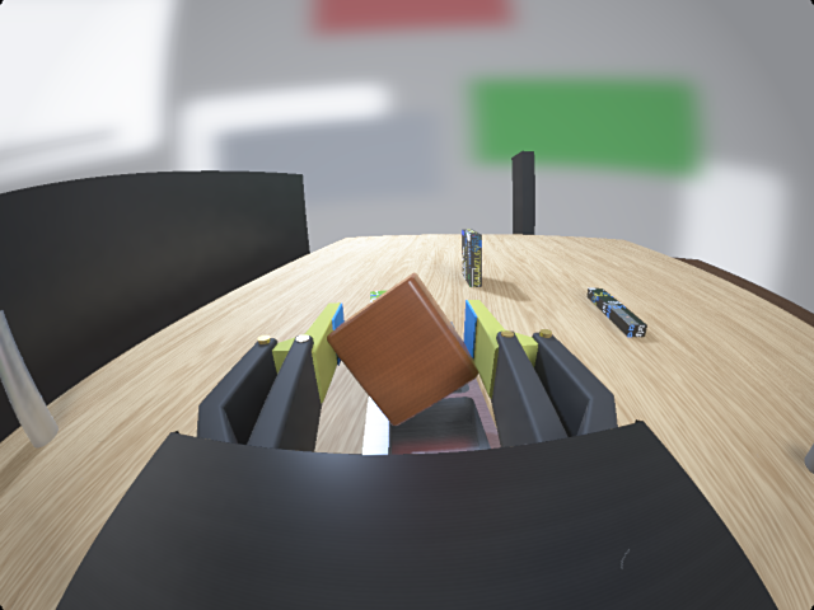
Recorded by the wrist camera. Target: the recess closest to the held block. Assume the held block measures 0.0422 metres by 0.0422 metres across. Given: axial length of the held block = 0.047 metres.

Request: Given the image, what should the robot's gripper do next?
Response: Swing the held block's top 33.0 degrees right and 10.1 degrees to the near side, pivoting on its bottom. Shift the held block 4.8 mm to the near side. Then slide it straight in.
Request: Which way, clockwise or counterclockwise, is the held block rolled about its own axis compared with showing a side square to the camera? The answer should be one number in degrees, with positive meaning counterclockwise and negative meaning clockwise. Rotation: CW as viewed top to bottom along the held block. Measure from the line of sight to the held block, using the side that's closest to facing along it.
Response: -11.8
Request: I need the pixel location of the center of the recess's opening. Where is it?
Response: [435, 426]
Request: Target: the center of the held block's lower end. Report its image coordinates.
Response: [434, 384]
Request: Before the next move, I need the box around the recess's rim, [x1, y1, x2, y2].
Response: [387, 395, 493, 464]
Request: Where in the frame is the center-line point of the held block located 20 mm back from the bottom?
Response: [409, 349]
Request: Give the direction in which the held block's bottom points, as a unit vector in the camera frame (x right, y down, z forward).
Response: [0.57, 0.81, 0.09]
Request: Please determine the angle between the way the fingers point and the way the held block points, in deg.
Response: 101.4
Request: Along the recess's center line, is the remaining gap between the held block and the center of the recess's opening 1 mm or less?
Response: no
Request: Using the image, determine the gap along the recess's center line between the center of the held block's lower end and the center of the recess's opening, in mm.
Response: 22.3
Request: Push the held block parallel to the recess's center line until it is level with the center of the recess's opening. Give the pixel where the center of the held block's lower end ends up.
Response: [434, 420]
